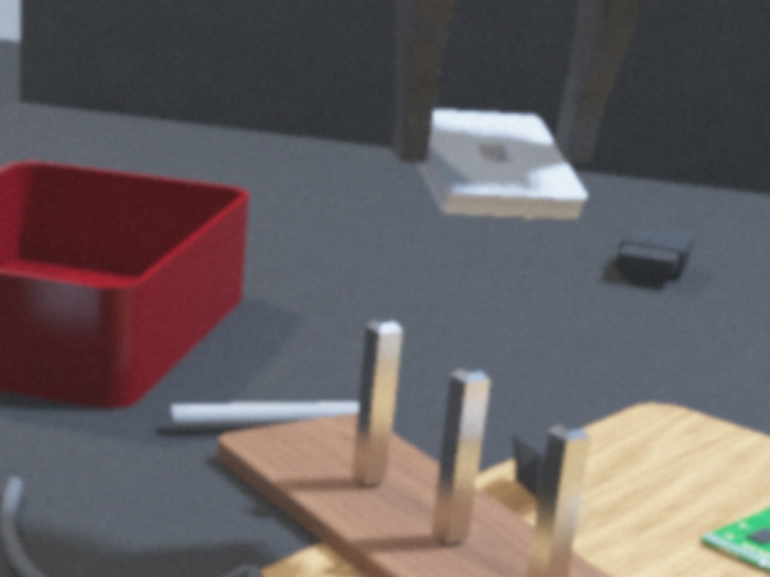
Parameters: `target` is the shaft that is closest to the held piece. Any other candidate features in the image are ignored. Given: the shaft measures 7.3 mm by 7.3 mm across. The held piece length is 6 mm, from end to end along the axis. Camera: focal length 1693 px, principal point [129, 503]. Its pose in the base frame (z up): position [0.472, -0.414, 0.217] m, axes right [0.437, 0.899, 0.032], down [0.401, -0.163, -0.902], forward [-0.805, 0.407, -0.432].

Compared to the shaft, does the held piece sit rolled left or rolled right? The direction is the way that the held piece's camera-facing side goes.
left
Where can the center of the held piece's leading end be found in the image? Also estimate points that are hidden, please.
[487, 174]
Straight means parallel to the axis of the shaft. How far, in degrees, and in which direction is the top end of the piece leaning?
12° to the right
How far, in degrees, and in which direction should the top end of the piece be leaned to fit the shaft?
12° to the left
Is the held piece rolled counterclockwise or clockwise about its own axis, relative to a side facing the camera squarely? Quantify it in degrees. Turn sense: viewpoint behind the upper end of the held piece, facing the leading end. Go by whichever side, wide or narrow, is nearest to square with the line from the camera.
counterclockwise, 29°
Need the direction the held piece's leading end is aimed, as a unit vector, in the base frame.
[-0.33, 0.01, -0.94]
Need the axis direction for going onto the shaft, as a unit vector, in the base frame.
[0.00, 0.00, -1.00]
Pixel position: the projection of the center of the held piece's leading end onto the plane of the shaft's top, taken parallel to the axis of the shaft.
[463, 366]
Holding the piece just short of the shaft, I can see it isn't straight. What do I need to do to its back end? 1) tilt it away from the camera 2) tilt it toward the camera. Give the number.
1
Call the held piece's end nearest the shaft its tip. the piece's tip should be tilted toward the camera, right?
yes
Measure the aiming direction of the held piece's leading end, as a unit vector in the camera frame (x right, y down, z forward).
[-0.17, 0.71, 0.68]
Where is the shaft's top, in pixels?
[470, 370]
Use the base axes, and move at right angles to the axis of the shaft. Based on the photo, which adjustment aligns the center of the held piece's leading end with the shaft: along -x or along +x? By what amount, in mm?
+x, 3.1 mm
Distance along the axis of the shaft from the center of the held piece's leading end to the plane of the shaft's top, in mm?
51.9 mm
